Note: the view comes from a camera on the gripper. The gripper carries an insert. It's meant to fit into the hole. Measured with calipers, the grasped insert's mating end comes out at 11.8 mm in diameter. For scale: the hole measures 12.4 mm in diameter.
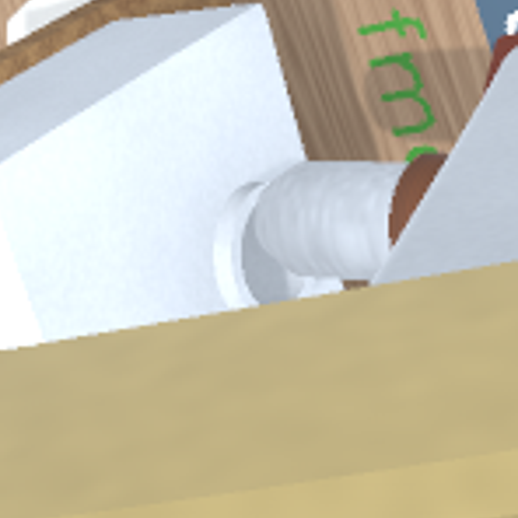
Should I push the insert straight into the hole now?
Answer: No. Swing the insert's back end 3° toward the top of the picture and 5° further from the camera, pivoting on its tip. Move the insert 3.8 mm toward the bottom of the picture and 6.5 mm further from the camera. Then slide it straight in.
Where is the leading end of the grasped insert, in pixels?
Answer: (279, 217)
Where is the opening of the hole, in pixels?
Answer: (275, 254)
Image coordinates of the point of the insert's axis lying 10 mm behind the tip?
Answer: (354, 220)
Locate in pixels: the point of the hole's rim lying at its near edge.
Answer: (240, 255)
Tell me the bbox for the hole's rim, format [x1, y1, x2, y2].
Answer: [241, 196, 308, 311]
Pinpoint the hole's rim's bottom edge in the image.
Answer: (277, 311)
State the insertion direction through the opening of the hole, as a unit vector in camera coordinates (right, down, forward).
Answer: [-0.91, 0.02, 0.42]
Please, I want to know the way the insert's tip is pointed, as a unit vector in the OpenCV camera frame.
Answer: [-0.87, -0.03, 0.49]
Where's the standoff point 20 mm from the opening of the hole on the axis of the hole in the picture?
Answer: (433, 251)
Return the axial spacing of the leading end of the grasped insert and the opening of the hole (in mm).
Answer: 5.4 mm
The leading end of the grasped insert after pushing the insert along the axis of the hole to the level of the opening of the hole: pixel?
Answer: (238, 219)
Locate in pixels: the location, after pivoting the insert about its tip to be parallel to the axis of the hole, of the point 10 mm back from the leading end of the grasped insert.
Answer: (359, 215)
